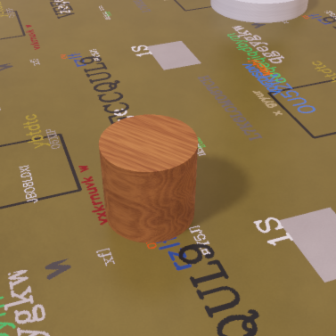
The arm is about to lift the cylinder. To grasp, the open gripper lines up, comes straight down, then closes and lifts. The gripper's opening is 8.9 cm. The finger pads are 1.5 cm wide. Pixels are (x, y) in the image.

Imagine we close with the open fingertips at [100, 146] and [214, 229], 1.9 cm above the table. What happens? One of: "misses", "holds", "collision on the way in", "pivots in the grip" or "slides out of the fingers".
holds
